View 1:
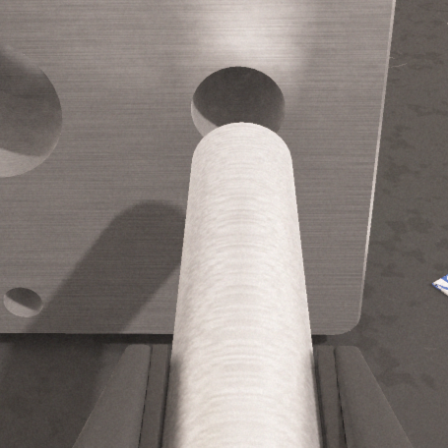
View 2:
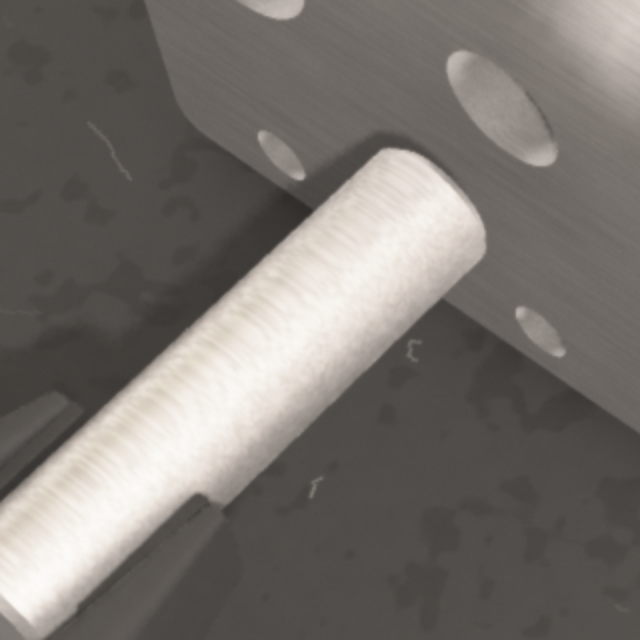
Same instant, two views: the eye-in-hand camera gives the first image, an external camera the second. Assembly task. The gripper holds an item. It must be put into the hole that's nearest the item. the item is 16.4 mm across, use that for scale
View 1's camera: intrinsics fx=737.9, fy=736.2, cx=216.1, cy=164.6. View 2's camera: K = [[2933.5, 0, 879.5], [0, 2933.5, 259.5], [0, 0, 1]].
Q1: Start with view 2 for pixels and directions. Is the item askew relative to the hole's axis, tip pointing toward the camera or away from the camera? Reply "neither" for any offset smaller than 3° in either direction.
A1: neither

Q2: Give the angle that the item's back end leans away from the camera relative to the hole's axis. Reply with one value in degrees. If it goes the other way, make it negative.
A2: 1

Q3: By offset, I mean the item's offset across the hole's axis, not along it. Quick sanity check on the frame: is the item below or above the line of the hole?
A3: Below

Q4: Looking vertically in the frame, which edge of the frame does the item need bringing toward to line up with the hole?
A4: The top edge

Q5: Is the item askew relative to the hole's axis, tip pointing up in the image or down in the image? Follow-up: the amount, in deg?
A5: 0°

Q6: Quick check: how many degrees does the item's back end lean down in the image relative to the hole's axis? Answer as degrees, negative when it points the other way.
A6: 0

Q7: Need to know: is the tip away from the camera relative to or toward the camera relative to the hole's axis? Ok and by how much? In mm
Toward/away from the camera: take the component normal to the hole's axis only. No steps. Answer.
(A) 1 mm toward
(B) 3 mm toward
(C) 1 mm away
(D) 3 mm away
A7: D

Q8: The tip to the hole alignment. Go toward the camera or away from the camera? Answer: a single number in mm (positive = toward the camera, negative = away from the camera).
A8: 3
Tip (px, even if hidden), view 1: [241, 162]
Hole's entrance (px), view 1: [238, 109]
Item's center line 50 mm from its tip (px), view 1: [242, 409]
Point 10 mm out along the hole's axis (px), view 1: [237, 137]
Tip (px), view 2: [437, 198]
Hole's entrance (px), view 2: [501, 109]
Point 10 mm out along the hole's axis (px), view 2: [441, 165]
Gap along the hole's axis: 12 mm
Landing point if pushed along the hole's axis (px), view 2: [509, 131]
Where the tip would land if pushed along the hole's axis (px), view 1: [241, 127]

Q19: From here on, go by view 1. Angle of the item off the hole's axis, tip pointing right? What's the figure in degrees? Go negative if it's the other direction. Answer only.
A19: 0

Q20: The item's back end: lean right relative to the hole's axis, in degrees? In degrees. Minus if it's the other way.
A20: 0
